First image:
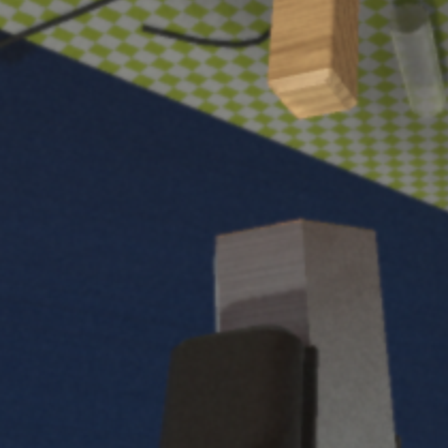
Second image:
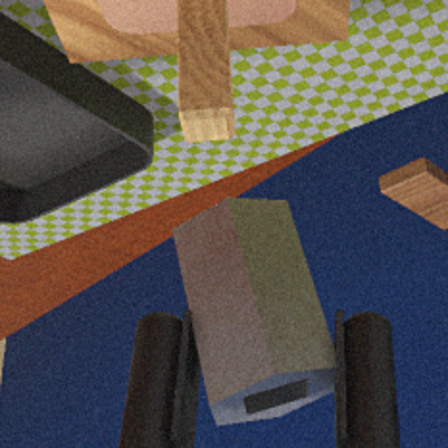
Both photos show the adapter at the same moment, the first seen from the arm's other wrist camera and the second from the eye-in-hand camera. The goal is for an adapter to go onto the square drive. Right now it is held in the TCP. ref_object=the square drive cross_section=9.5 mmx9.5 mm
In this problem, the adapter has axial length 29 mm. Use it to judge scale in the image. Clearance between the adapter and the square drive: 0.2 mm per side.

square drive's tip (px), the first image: [312, 101]
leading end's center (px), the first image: [292, 244]
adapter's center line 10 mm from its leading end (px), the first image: [297, 323]
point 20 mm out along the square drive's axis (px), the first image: [305, 239]
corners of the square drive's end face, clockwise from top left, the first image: [273, 91], [327, 80], [350, 110], [298, 121]
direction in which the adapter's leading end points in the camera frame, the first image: [-0.08, -0.93, 0.35]
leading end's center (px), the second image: [232, 229]
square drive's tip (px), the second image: [207, 130]
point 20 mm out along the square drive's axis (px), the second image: [211, 228]
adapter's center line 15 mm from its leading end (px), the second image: [253, 308]
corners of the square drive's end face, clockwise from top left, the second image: [183, 119], [227, 115], [231, 139], [189, 143]
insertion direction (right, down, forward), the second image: [-0.11, -0.84, 0.54]
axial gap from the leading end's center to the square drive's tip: 18.8 mm
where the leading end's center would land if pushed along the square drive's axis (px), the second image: [227, 138]
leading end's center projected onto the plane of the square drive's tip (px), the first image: [299, 118]

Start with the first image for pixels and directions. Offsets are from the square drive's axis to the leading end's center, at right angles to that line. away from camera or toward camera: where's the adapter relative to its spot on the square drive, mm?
away from camera, 4.5 mm

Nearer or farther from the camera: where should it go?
nearer

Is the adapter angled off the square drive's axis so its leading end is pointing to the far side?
no

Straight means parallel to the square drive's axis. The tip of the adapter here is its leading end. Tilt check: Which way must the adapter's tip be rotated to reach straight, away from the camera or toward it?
The tip must be rotated 8.3° away from the camera.

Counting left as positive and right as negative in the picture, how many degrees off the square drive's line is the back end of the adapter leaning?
-6.5°

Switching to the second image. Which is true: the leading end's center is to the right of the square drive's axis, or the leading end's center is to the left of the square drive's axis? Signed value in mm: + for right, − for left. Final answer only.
3.5

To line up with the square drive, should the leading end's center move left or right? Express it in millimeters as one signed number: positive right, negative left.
-3.5
